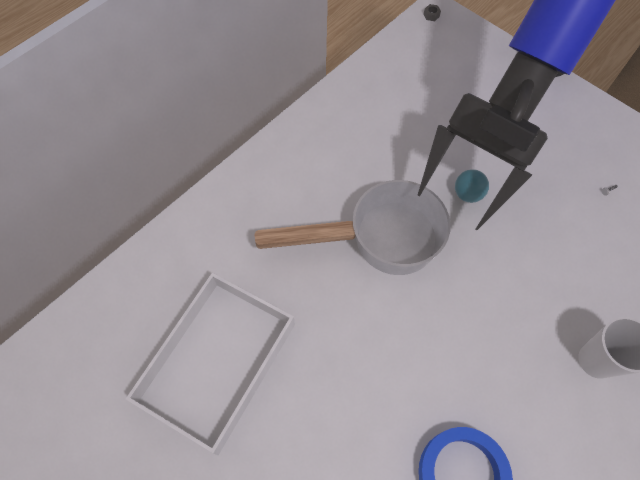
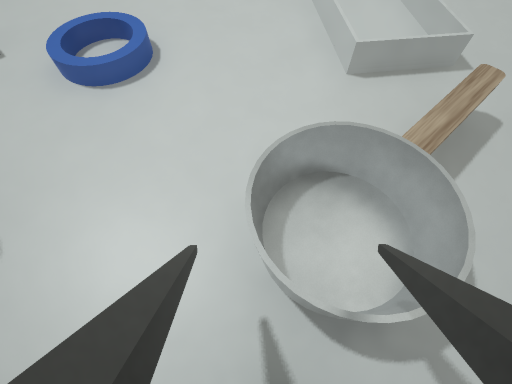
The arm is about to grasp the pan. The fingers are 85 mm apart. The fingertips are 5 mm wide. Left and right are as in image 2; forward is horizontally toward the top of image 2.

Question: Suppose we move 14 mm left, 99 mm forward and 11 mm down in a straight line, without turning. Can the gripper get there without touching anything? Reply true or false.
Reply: true
